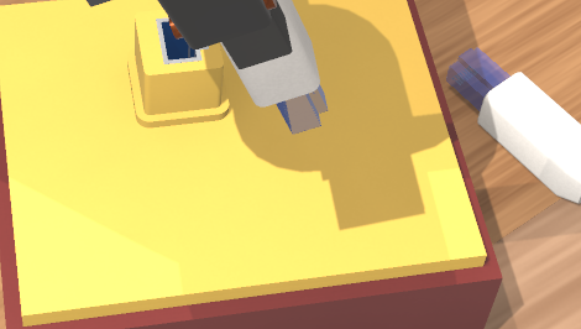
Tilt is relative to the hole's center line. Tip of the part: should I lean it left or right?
Left.
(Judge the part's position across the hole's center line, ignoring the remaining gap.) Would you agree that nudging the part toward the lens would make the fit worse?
Yes
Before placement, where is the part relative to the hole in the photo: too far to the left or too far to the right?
It's too far to the right.
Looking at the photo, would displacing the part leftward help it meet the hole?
Yes
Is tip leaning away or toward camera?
away
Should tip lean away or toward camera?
toward
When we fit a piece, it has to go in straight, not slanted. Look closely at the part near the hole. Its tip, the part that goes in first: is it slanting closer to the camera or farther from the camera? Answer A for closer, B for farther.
B
